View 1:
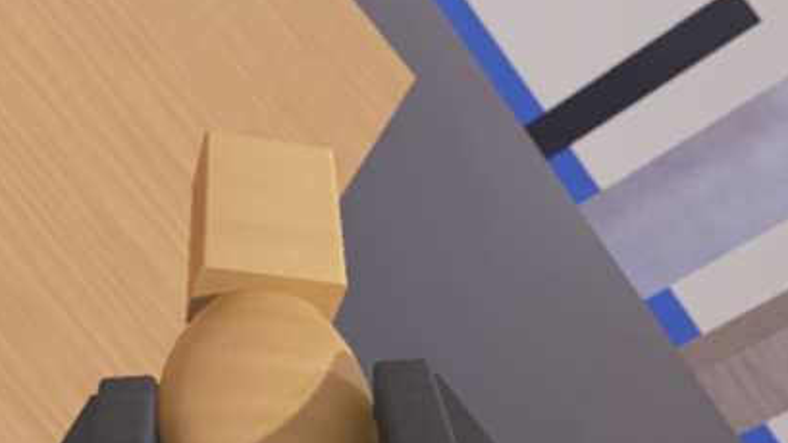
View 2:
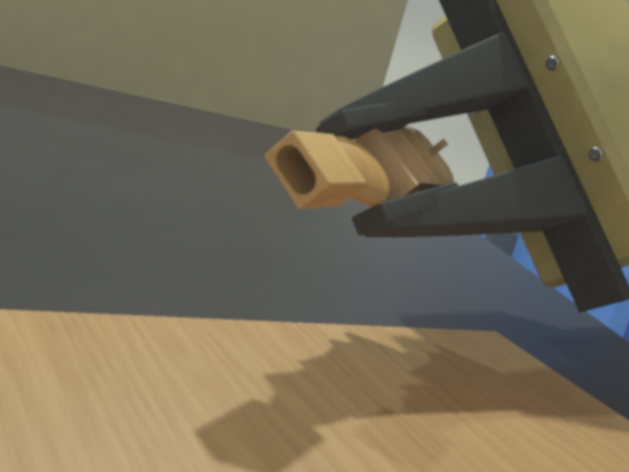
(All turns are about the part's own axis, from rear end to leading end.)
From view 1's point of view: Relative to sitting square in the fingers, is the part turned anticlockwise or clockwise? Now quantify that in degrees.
14° clockwise
